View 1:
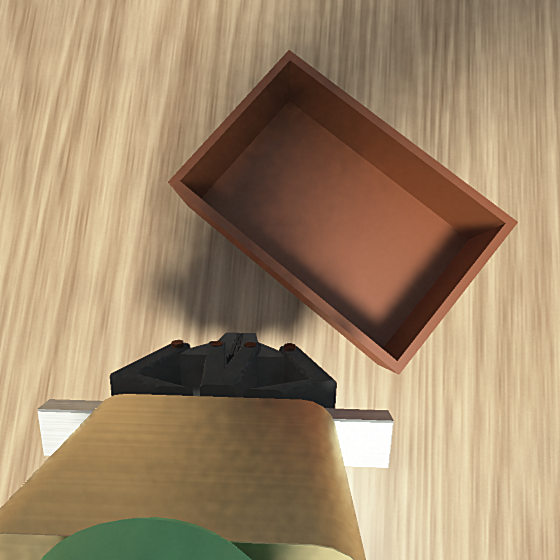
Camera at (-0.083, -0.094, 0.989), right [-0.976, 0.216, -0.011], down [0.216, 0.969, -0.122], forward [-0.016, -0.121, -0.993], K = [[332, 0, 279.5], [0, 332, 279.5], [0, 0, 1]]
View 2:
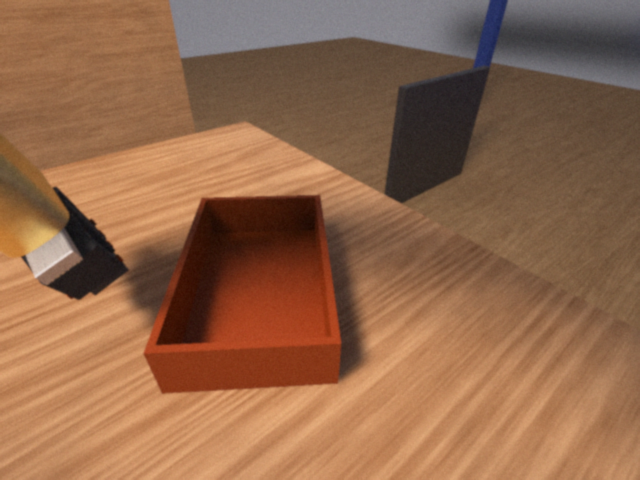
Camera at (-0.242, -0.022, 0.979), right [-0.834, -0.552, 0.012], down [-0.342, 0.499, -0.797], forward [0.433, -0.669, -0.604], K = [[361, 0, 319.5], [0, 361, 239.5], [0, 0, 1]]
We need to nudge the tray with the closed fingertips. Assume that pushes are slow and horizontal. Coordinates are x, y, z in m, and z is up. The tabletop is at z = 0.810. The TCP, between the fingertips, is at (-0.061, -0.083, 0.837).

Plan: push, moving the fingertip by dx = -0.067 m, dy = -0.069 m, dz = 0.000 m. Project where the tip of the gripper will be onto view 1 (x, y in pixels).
(349, 180)

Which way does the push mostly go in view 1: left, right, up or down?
up

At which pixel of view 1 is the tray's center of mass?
(333, 216)

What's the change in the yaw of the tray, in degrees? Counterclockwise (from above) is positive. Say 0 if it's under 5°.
0
